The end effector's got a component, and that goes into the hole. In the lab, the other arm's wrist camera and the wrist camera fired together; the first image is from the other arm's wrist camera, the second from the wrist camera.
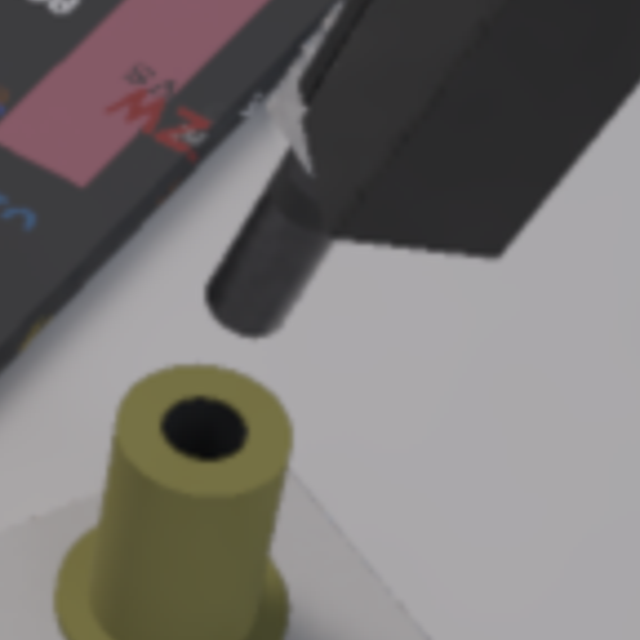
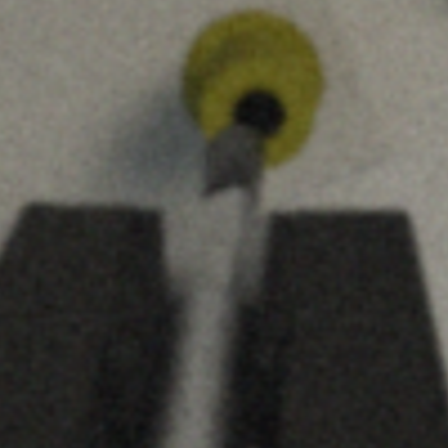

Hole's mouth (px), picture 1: (204, 428)
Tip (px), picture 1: (243, 305)
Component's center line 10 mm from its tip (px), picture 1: (314, 191)
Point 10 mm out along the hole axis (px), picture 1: (226, 311)
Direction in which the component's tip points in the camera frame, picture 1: [-0.24, 0.57, 0.79]
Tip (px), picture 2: (237, 150)
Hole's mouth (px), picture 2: (258, 115)
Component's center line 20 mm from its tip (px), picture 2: (219, 277)
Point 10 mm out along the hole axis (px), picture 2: (262, 140)
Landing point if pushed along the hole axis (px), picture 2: (234, 117)
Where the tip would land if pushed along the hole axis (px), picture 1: (214, 457)
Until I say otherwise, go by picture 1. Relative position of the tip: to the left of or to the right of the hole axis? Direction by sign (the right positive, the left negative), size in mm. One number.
+0.9
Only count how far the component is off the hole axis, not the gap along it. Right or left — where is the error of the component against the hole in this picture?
Right
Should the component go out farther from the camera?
Yes
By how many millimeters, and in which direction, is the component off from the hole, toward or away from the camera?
2.0 mm toward the camera
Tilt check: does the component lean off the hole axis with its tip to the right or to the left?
Left
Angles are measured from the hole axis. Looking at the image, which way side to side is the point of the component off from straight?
Left
